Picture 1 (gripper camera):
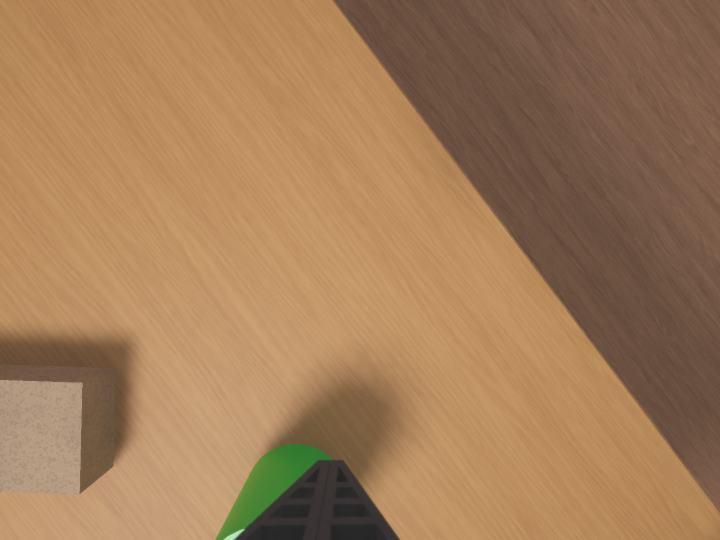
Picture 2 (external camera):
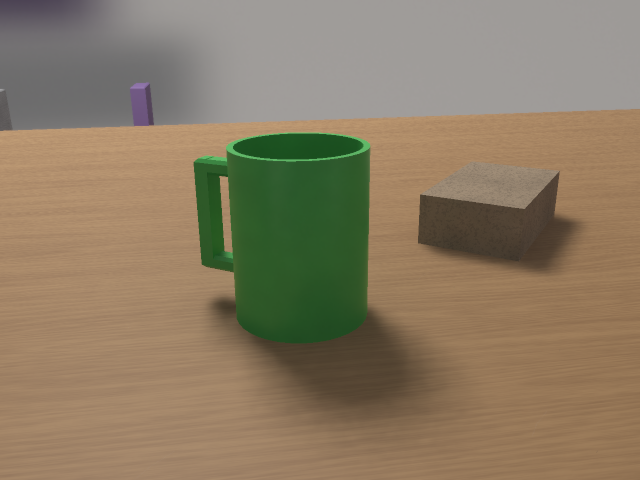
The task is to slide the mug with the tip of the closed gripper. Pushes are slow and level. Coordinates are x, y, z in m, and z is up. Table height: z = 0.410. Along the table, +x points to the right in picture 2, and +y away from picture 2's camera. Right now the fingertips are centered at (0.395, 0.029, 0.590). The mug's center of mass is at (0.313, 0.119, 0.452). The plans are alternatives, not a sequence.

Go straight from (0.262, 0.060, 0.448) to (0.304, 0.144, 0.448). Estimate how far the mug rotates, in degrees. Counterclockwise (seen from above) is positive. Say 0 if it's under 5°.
-52

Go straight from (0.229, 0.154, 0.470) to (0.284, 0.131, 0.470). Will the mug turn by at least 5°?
No.

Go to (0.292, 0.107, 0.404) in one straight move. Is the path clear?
No

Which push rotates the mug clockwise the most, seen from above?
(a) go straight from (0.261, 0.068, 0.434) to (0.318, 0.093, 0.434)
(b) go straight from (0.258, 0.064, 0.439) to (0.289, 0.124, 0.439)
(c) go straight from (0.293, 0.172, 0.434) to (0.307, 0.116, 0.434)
(b)

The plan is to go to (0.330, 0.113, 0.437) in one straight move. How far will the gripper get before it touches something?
About 0.129 m
